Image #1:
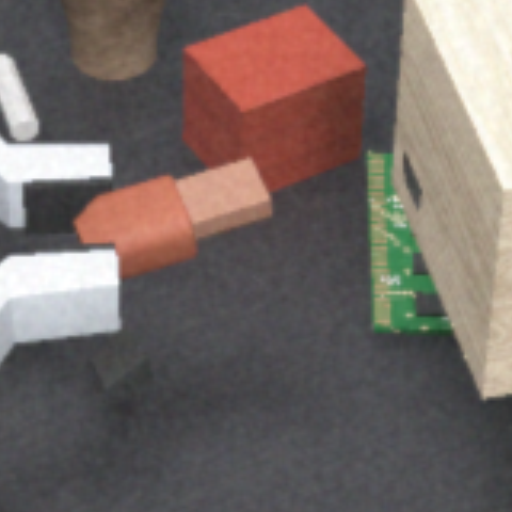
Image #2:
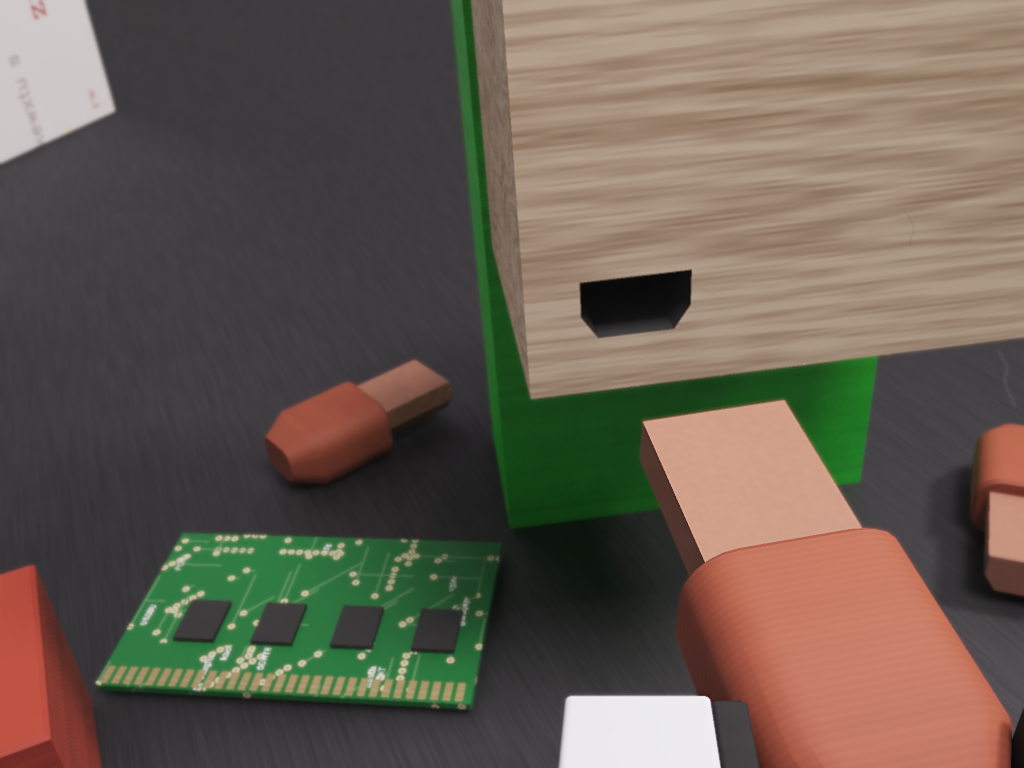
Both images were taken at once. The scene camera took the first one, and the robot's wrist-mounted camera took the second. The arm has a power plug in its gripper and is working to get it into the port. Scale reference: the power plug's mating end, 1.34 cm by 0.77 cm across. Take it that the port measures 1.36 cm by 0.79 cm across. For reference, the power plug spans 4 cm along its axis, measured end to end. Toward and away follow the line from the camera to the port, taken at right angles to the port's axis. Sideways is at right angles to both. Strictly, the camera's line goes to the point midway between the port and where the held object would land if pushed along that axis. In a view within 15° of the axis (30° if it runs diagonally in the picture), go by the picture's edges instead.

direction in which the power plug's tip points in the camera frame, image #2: [-0.20, -0.64, 0.75]
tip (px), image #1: (262, 191)
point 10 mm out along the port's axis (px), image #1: (367, 189)
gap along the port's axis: 32.9 mm
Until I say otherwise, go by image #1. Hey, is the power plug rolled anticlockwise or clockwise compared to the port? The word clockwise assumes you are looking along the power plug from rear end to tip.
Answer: clockwise
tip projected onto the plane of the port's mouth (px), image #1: (412, 169)
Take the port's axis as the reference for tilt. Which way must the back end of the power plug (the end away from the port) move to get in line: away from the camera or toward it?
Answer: Toward it
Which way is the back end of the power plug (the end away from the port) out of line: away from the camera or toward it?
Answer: Away from the camera
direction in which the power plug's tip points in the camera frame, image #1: [0.95, -0.28, 0.15]
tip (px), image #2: (708, 439)
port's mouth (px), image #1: (411, 182)
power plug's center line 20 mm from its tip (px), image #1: (173, 218)
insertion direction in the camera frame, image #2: [-0.12, -0.53, 0.84]
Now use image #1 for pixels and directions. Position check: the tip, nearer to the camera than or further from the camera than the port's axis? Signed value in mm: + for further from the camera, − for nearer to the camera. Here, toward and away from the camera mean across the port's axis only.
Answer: -1.8
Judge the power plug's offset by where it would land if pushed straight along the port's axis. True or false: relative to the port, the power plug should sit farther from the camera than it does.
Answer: True
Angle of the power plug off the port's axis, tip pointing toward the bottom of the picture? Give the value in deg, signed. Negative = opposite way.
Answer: -9
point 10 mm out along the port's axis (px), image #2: (655, 346)
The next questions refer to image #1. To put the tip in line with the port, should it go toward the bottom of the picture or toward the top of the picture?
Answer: down
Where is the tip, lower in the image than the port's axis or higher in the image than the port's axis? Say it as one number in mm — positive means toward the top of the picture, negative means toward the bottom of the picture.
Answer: 2.8
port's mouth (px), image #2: (636, 305)
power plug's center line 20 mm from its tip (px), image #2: (795, 612)
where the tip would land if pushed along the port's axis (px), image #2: (631, 281)
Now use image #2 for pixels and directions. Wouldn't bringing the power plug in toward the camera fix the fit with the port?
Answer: No
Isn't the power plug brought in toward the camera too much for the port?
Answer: Yes
